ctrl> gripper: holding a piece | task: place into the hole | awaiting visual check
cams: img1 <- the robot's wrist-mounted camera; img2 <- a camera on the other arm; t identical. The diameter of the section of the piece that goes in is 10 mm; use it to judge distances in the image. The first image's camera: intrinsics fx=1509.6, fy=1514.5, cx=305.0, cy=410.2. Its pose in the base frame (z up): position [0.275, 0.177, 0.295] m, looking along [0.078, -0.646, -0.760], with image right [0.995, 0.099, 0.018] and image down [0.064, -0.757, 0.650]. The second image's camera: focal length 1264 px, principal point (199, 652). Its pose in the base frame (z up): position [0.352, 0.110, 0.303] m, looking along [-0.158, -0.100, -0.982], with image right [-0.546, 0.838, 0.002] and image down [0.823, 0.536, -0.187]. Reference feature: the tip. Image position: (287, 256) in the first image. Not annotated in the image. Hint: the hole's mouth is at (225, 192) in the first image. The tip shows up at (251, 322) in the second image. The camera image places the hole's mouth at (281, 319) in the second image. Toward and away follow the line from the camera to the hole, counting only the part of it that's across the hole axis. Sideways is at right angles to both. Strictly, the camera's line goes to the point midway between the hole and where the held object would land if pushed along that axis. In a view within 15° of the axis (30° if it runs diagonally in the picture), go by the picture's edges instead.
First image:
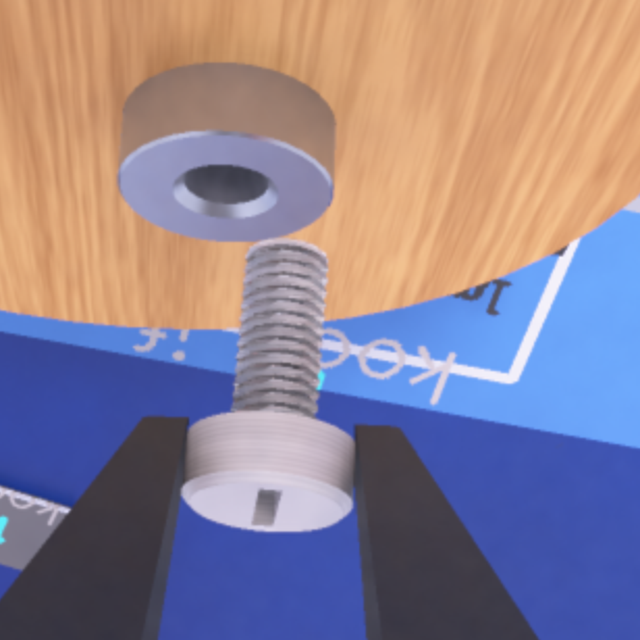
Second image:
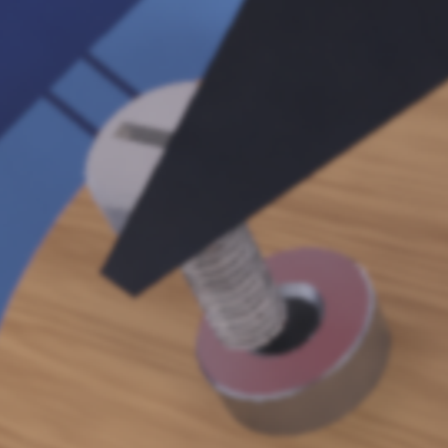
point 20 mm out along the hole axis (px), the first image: (217, 340)
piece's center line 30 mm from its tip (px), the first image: (267, 498)
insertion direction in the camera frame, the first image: [0.03, -0.93, 0.37]
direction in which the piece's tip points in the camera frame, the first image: [0.07, -0.93, 0.37]
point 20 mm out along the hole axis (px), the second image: (228, 221)
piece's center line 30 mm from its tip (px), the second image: (161, 145)
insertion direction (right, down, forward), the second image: [0.39, 0.42, 0.82]
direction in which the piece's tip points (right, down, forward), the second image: [0.37, 0.45, 0.81]
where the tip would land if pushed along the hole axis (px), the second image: (279, 370)
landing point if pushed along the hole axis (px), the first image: (290, 176)
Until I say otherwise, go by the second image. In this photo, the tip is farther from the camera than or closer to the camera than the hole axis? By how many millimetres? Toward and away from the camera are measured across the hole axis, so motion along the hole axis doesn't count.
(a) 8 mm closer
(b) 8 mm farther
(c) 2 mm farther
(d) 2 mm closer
a
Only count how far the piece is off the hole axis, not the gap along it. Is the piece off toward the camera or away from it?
toward
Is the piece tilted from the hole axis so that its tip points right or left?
left
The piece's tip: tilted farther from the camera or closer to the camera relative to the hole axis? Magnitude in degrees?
closer, 2 deg
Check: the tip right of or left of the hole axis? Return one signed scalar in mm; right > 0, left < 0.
-4
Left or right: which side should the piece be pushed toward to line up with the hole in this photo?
right
